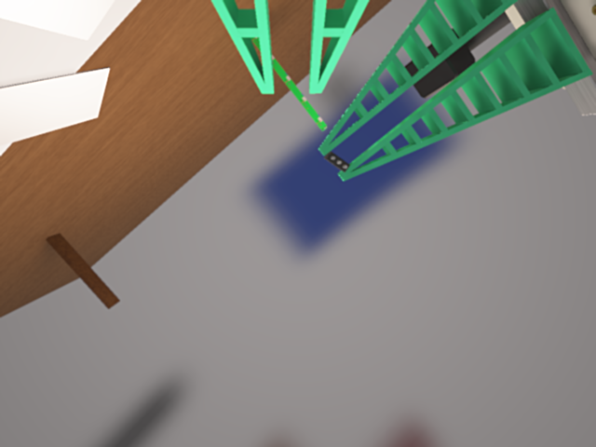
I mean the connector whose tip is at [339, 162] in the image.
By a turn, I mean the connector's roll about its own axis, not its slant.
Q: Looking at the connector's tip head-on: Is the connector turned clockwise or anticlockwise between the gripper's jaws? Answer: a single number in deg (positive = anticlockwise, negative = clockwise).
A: 16
